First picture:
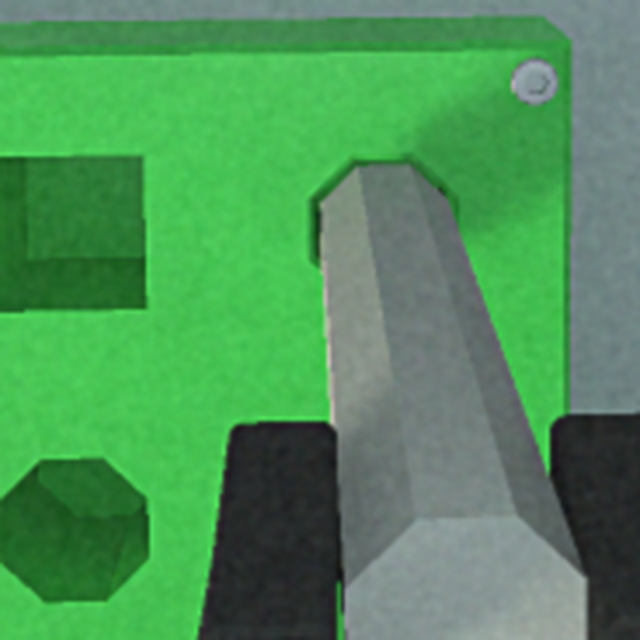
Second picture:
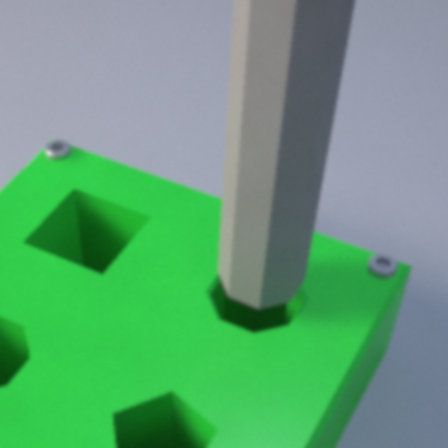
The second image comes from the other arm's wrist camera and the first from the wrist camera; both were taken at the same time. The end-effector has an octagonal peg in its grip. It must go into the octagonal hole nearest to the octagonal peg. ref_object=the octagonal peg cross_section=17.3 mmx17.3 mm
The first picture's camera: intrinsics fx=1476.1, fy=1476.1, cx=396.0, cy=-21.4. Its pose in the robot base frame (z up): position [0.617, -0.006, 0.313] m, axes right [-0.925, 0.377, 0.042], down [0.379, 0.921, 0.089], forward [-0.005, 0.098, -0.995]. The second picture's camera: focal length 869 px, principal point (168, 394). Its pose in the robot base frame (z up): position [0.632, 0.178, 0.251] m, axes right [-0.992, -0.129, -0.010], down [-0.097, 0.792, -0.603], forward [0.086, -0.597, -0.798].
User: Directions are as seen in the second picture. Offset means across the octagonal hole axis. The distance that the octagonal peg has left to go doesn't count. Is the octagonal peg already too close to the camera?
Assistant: No

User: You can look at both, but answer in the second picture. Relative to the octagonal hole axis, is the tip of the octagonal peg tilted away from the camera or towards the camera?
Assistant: away

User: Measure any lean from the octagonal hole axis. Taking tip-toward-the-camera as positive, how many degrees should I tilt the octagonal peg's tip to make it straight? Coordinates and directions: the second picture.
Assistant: 3 degrees

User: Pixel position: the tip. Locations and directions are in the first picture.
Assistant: (384, 227)

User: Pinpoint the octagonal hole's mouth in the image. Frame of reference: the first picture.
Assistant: (383, 228)

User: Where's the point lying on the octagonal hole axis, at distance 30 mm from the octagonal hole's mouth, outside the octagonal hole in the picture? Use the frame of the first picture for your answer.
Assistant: (391, 293)

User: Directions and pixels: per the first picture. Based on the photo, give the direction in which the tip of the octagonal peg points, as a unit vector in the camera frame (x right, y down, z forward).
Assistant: [-0.07, -0.13, 0.99]

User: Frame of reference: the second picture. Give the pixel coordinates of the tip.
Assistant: (261, 275)

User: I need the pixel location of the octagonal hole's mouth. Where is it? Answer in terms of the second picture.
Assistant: (257, 295)

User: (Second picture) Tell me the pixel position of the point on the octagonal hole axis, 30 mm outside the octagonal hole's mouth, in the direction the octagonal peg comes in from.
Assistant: (268, 185)

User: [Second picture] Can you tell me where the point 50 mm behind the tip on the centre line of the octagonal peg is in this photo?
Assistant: (285, 73)

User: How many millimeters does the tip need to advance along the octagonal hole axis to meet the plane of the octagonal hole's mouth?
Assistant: 4.9 mm

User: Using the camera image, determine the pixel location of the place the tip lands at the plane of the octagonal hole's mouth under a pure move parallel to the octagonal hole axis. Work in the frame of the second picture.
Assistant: (259, 291)

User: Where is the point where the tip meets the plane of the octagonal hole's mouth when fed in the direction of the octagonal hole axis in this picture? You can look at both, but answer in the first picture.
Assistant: (383, 218)

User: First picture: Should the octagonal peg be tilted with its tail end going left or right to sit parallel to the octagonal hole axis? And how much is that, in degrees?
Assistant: left, 1°
